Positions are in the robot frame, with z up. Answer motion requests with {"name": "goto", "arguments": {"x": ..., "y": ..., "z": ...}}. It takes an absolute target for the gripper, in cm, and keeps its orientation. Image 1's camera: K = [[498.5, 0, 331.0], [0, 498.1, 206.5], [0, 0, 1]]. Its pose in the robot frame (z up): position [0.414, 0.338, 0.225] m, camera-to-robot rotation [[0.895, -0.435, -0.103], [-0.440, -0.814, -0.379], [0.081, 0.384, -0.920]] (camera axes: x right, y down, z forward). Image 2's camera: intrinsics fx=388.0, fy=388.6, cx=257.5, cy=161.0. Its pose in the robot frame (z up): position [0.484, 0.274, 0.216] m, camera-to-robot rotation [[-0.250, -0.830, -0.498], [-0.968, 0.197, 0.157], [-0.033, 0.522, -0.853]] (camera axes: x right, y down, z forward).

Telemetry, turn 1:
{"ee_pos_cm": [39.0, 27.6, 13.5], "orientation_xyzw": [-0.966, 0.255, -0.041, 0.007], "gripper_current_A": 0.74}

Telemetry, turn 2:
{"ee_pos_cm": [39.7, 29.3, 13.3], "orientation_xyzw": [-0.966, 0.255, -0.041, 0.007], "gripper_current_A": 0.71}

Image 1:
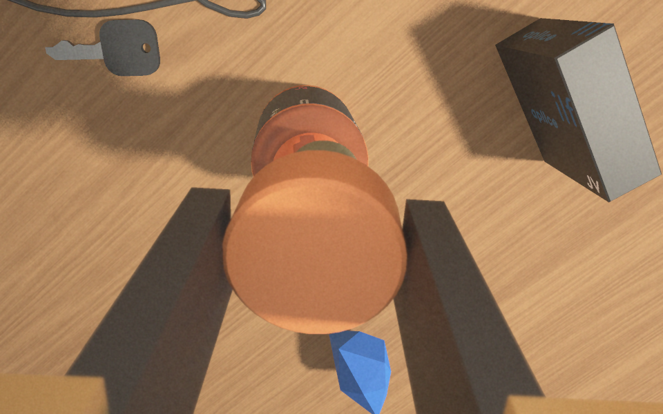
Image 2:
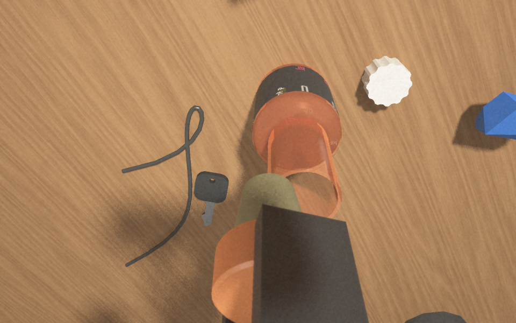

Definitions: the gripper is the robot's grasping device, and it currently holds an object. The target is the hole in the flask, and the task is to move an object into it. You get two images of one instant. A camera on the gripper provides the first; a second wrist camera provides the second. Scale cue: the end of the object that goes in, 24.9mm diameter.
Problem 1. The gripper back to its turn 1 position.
{"name": "goto", "arguments": {"x": 39.0, "y": 27.6, "z": 13.5}}
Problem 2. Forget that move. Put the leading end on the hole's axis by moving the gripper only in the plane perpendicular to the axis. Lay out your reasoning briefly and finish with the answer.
Now at [39.7, 29.3, 13.3]
Move by [-0.8, -1.2, 0.0]
x: 39.7 - 0.8 = 38.9
y: 29.3 - 1.2 = 28.1
z: 13.3 + 0.0 = 13.3
Answer: {"name": "goto", "arguments": {"x": 38.9, "y": 28.1, "z": 13.3}}
